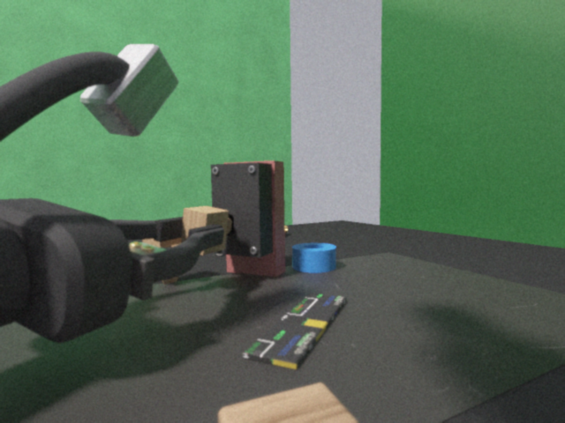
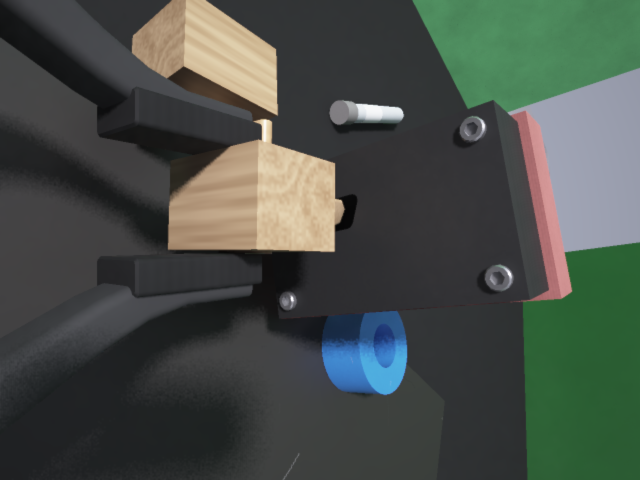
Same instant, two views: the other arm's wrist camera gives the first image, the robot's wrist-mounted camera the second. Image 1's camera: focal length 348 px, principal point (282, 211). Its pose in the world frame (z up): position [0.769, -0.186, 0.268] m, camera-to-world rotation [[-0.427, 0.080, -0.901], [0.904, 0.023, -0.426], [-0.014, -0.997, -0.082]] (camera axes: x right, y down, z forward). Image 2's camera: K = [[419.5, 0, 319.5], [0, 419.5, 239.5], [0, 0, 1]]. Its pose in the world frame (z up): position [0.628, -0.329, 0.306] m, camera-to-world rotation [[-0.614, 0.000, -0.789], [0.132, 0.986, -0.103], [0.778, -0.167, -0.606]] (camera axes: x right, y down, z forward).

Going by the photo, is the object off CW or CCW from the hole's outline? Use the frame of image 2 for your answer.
It's off 9° CW.

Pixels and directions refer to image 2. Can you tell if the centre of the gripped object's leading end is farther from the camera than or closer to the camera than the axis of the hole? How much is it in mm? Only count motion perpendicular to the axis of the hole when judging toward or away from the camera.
0 mm

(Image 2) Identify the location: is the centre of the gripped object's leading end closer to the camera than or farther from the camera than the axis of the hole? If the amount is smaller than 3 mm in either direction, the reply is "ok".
ok

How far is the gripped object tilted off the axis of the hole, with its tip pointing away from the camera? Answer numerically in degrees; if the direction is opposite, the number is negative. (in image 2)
-1

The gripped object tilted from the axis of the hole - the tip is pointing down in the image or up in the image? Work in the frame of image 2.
down
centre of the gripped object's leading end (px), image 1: (229, 224)
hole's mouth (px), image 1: (229, 224)
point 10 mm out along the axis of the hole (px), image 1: (222, 226)
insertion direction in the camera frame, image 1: [0.43, -0.08, 0.90]
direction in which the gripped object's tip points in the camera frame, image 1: [0.46, -0.08, 0.88]
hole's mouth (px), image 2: (329, 216)
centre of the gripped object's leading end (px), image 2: (328, 216)
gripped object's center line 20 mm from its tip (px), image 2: (281, 210)
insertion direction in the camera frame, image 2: [0.61, 0.00, 0.79]
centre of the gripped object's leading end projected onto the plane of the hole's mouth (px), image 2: (328, 216)
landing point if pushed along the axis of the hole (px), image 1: (229, 224)
